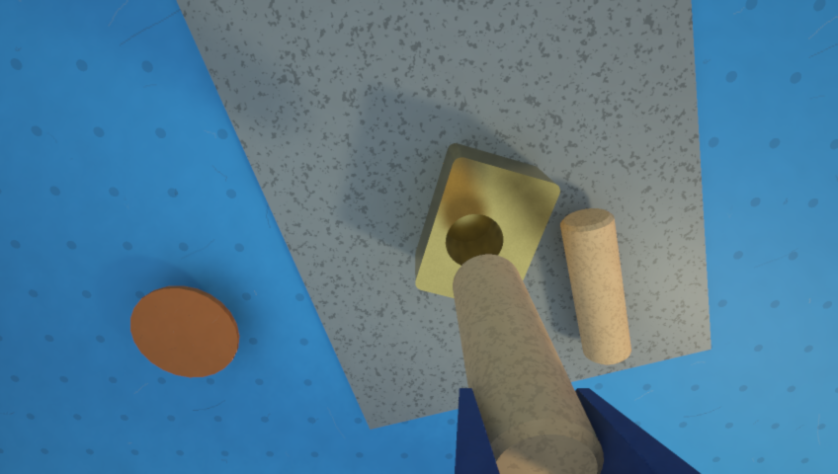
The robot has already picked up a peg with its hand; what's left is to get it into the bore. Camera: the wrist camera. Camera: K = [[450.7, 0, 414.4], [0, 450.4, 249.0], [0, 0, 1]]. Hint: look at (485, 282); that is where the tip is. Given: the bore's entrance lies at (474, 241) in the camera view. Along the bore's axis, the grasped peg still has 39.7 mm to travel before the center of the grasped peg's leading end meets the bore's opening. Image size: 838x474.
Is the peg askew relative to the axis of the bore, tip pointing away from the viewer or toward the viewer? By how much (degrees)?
0°
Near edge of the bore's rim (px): (466, 215)
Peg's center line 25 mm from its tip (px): (496, 318)
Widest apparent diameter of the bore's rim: 58 px
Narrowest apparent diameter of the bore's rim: 53 px
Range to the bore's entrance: 20.8 cm
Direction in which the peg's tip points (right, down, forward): [0.00, -0.40, 0.92]
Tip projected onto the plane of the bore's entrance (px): (473, 243)
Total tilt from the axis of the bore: 0°
